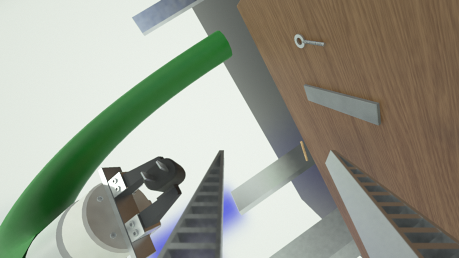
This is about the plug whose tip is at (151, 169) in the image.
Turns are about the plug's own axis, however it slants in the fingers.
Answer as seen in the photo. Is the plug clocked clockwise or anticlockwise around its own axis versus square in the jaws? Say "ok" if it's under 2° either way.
Anticlockwise

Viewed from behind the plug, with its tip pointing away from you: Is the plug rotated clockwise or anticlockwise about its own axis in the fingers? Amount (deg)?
5° clockwise
